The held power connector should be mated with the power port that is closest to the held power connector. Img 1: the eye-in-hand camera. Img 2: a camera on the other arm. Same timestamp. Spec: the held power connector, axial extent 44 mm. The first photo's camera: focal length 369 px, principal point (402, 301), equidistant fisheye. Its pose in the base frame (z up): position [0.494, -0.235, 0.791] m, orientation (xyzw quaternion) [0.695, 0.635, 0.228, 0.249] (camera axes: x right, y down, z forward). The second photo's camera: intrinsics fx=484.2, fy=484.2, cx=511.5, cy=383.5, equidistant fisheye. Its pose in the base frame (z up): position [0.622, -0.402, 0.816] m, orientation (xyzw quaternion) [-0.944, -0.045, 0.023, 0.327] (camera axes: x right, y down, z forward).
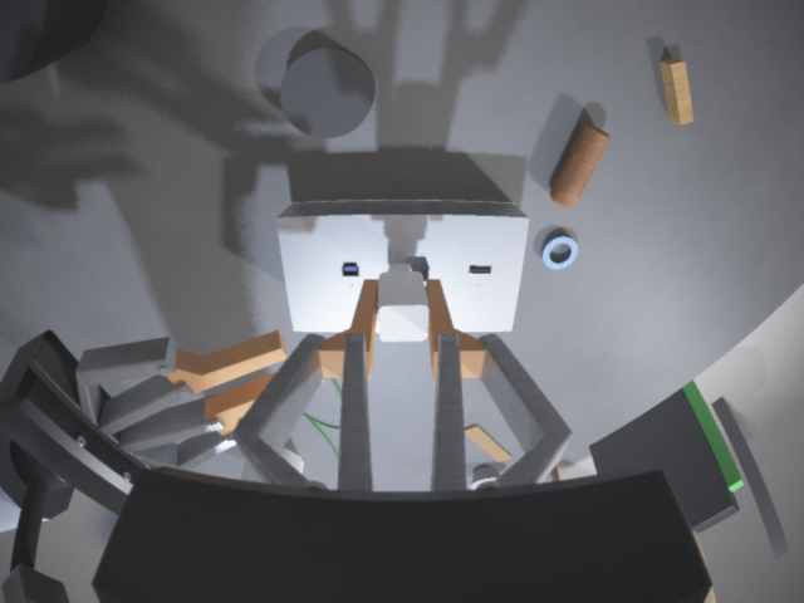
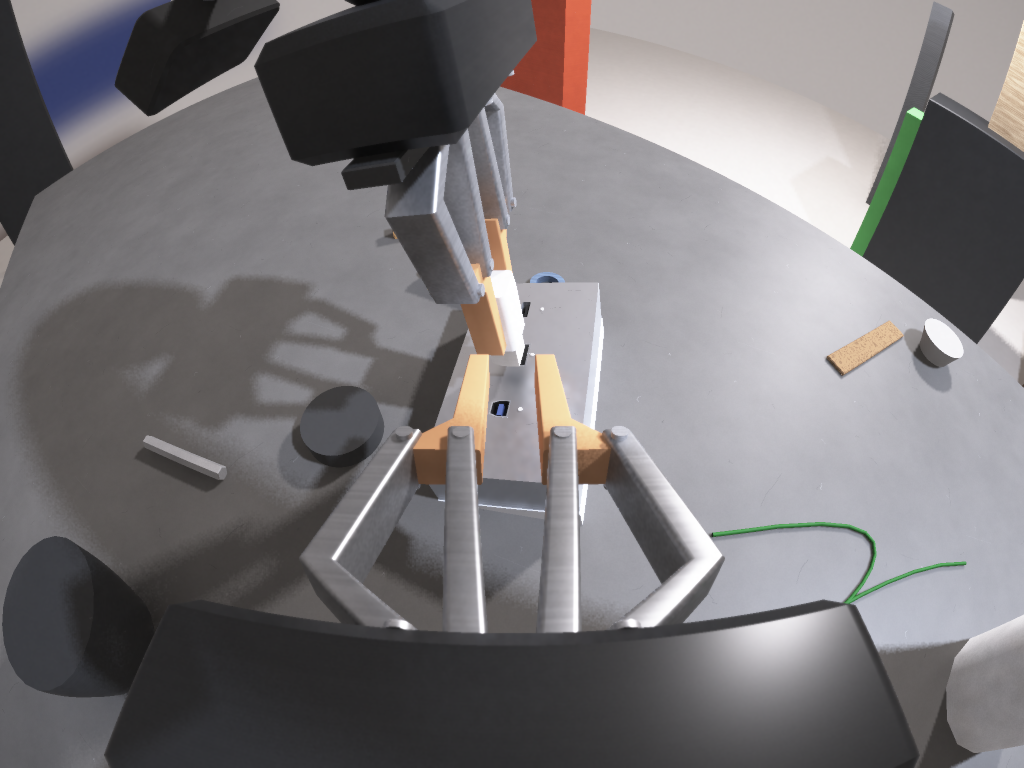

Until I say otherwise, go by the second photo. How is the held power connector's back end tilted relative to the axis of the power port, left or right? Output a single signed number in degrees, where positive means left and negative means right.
-1

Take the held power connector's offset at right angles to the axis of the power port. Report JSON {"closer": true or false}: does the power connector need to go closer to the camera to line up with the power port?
{"closer": false}

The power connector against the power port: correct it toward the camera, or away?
away

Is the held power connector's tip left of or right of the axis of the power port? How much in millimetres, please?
2.6 mm left

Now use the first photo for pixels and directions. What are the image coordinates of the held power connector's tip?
(399, 276)

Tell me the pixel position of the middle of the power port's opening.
(415, 269)

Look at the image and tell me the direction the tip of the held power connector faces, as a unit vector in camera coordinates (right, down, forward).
[-0.04, -0.49, 0.87]

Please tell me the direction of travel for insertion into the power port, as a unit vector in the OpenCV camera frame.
[0.00, -0.50, 0.87]

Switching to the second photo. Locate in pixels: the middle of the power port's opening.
(513, 354)

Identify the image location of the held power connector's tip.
(508, 356)

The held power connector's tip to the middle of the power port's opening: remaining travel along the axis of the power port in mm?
7.8 mm

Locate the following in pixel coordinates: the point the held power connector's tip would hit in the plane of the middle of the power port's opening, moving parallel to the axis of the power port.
(511, 366)

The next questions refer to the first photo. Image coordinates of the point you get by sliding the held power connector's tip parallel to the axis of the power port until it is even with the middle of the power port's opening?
(399, 270)
